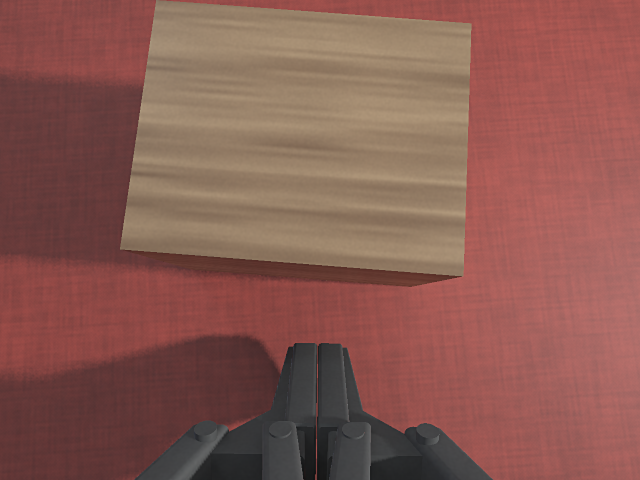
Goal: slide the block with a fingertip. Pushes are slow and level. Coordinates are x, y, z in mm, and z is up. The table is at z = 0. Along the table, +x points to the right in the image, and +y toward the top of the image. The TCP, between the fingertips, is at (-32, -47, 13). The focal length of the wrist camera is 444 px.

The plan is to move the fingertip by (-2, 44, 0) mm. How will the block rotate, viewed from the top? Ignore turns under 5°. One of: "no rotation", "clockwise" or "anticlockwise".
no rotation

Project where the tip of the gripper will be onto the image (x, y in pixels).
(309, 230)

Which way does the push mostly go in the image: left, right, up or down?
up

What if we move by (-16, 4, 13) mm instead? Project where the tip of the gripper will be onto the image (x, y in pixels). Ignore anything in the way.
(257, 370)
